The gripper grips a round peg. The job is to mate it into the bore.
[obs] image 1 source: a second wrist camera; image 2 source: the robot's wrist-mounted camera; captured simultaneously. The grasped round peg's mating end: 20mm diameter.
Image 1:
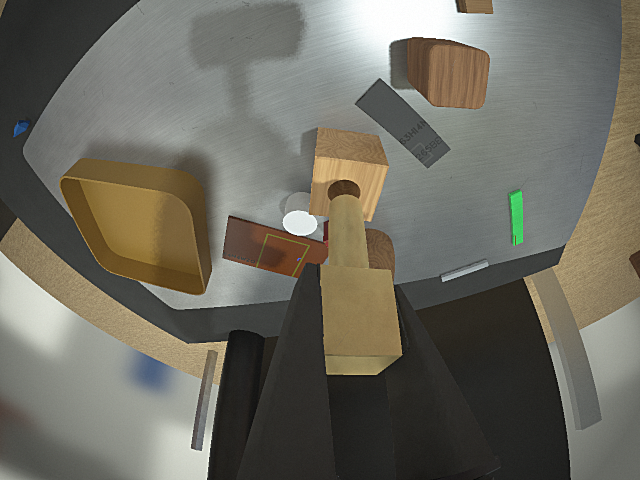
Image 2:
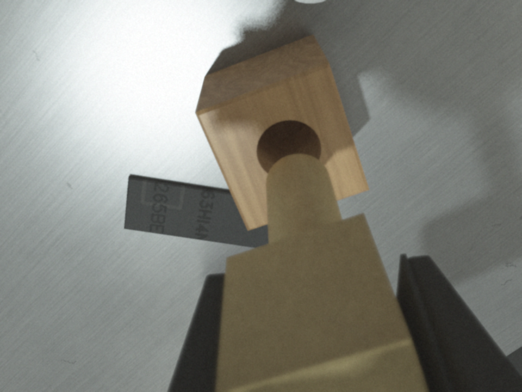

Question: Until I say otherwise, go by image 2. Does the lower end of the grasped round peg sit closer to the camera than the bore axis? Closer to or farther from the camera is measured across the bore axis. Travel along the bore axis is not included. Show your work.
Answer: Image 2: leading end at [297, 180], bore at [288, 150]
Image 1: leading end at [345, 205], bore at [344, 193]
Let g be the gap along the axis, d the offset away from image 2's camera, and s the offset to the right in image 2
s ≈ 1.0 mm
In image 2 it looks 9.7 mm out along the axis: 0.39 g + 0.92 d - 0.01 s = 9.7
In image 1 it looks 7.5 mm out along the axis: 0.61 g - 0.74 d - 0.29 s = 7.5
Solving: g = 16.9 mm, d = 3.4 mm
Answer: No

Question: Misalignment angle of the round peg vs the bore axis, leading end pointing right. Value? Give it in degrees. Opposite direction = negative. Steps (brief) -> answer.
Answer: Leading end at [297, 180]
50 mm back along its center line: [313, 273]
If it were straight, that would be at [315, 274]
The difference has a component of 2.0 px left
At about 4.32 px/mm, that's 2.0 / 4.32 = 0.5 mm
Its back end leans asin(0.5 / 50) = 1° that way, so its leading end points right
Answer: 1

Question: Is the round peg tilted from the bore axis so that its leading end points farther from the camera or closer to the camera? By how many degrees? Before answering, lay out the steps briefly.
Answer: If it were straight, the round peg would be seen about 26° from end-on
It's seen about 26° from end-on
Its back end leans 26 - 26 = 0°
Answer: 0 degrees
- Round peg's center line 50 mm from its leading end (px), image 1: [349, 274]
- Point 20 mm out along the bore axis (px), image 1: [345, 213]
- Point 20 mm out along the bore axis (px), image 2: [293, 176]
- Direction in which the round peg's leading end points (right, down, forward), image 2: [-0.01, -0.45, 0.89]
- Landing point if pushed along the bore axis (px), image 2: [293, 159]
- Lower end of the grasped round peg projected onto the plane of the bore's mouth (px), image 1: [344, 188]

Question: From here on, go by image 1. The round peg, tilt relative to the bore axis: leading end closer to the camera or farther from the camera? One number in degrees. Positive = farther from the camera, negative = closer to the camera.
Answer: -1
